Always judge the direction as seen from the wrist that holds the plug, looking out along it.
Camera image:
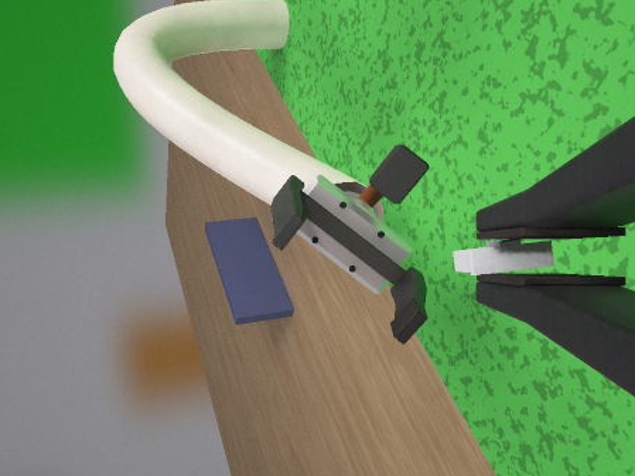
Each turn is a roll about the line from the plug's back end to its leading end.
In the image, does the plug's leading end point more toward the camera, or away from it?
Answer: Away

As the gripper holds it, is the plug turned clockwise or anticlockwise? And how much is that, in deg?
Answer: 7° anticlockwise

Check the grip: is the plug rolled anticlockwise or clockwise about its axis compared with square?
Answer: Anticlockwise
